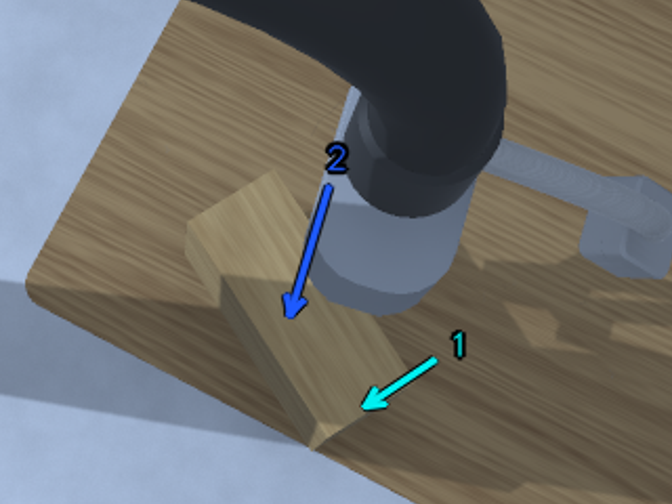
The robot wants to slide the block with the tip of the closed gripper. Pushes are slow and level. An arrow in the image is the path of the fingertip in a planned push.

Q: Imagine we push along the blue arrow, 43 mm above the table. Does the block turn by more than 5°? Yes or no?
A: Yes
